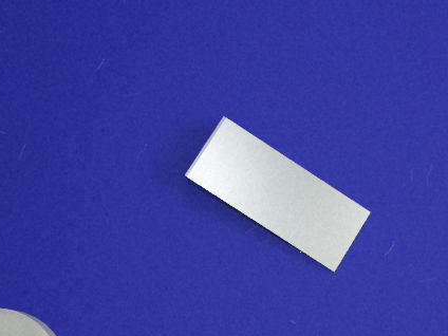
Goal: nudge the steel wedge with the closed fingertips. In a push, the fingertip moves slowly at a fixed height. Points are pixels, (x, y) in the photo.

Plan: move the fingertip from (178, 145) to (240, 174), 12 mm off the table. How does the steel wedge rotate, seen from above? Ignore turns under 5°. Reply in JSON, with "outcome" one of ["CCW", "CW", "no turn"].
{"outcome": "no turn"}
